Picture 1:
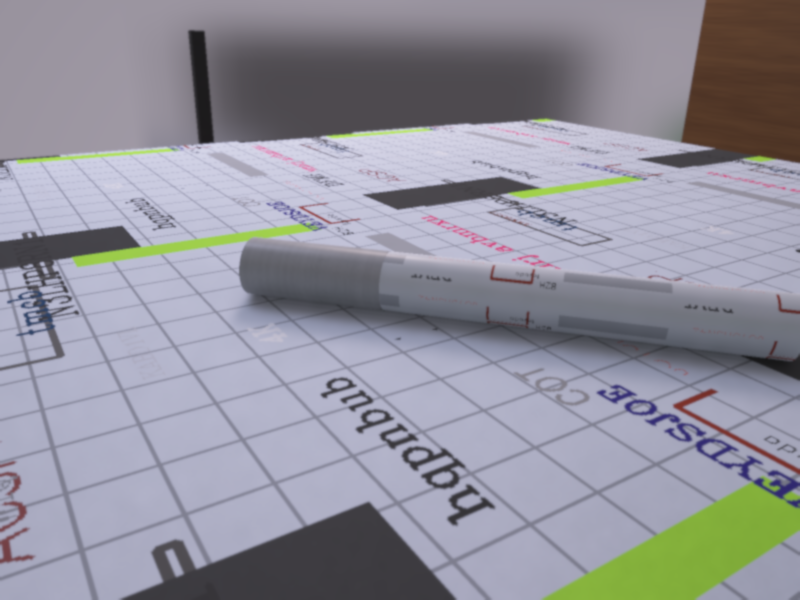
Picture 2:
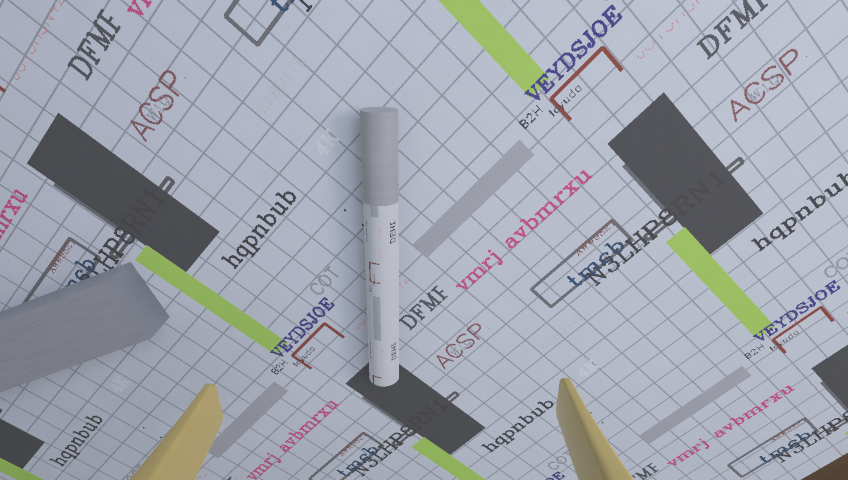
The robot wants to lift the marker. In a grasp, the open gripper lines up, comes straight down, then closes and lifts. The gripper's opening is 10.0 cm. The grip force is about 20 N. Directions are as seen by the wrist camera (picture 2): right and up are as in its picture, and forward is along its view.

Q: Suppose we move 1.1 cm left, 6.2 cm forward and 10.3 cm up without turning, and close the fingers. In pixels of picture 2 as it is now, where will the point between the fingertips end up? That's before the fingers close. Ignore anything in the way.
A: [375, 109]

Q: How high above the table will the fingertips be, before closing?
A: 0.4 cm

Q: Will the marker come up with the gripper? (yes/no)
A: yes

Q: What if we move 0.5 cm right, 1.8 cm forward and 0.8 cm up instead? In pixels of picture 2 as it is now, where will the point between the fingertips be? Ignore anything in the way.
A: [407, 357]
